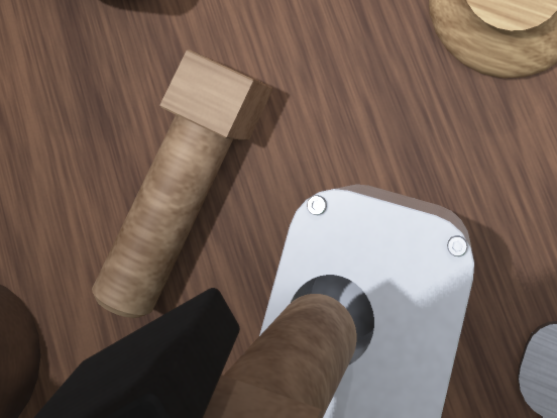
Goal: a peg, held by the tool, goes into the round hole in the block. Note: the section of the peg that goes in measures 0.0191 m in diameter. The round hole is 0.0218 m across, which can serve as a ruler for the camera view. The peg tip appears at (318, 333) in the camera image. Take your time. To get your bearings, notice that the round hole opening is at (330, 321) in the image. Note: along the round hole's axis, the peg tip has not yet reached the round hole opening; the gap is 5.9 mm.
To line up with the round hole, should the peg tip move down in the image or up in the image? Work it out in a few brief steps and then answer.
Tip at (318, 333), round hole at (330, 321)
Gap along the axis ≈ 5.9 mm
Pushed straight in, it lands at (323, 327)
Its miss has a component of 6.2 px down in the image
Scale that way ≈ 4.34 px/mm
Offset = 6.2 / 4.34 = 1.4 mm
Answer: Up

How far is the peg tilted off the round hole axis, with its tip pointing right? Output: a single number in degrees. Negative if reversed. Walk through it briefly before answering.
Tip at (318, 333)
30 mm back along its center line: (283, 383)
If it were straight, that would be at (288, 369)
The difference has a component of 4.4 px left
At about 5.04 px/mm, that's 4.4 / 5.04 = 0.9 mm
Its rear end leans asin(0.9 / 30) = 2° that way, so its tip points right
Answer: +2

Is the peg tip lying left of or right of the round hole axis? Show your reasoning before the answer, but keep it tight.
Tip at (318, 333), round hole at (330, 321)
Gap along the axis ≈ 5.9 mm
Pushed straight in, it lands at (323, 327)
Its miss has a component of 7.2 px left
Scale that way ≈ 4.03 px/mm
Offset = 7.2 / 4.03 = 1.8 mm
Answer: Left

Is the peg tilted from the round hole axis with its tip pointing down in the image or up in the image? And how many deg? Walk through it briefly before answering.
Tip at (318, 333)
30 mm back along its center line: (283, 383)
If it were straight, that would be at (288, 369)
The difference has a component of 14.2 px down in the image
At about 5.54 px/mm, that's 14.2 / 5.54 = 2.6 mm
Its rear end leans asin(2.6 / 30) = 5° that way, so its tip points up in the image
Answer: Up, 5 deg
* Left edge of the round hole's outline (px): (286, 320)
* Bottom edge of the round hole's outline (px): (329, 368)
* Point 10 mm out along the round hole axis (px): (322, 330)
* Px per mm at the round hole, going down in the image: 4.3
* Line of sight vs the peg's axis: 22 deg
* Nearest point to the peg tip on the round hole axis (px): (325, 326)
